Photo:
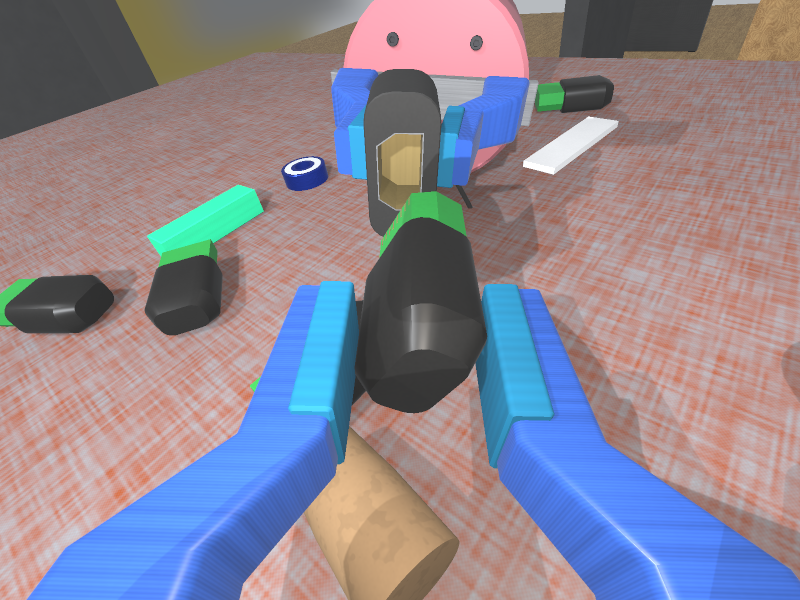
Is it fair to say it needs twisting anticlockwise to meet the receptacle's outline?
Yes
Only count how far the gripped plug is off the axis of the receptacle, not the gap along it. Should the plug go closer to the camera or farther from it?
Closer
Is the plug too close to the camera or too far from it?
Too far
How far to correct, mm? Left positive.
4.7 mm
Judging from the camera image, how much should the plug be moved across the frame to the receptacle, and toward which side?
4.7 mm toward the left
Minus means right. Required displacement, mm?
4.7 mm
